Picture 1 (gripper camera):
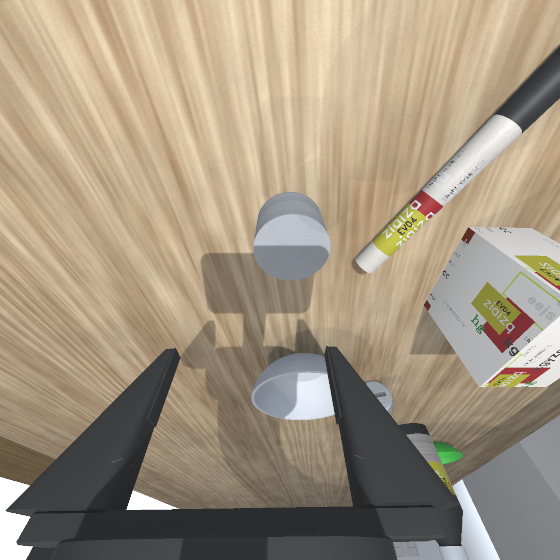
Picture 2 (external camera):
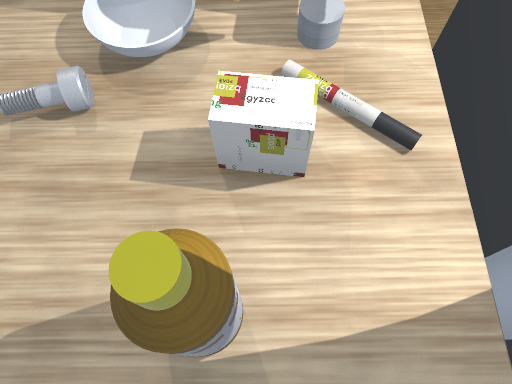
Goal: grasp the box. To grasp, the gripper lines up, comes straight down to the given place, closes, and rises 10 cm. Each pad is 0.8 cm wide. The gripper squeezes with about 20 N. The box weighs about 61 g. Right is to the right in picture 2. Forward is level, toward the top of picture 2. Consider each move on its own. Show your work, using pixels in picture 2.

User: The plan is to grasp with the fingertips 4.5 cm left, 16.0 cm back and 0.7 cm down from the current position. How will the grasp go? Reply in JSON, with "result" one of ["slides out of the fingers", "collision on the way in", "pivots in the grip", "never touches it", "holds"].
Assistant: Open fingertips: (249, 135) and (258, 60)
Their height above the table: 7.8 cm
Way in: clear.
Between the pads: nothing. They close 0.4 cm short of it.
Answer: {"result": "never touches it"}

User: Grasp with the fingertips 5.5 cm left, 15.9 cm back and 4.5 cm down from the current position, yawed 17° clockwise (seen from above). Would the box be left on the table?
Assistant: Open fingertips: (225, 159) and (258, 94)
Their height above the table: 3.9 cm
Way in: clear.
The fingers overlap it by 3.5 cm from their tips.
Width at the pads: 4.7 cm
Once gripped, the pads press on it about 15° from head-on.
Weight: about 61 g
Center of mass: (264, 127), 1.7 cm horizontally from the middle of where it's gripped
The pads can hold that.
Answer: No.

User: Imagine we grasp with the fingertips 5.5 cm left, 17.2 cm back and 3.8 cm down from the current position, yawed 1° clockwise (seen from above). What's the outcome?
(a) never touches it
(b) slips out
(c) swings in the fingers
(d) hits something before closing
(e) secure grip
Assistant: Open fingertips: (236, 172) and (247, 99)
Their height above the table: 4.6 cm
Way in: a finger hits the box at (241, 76).
Answer: d
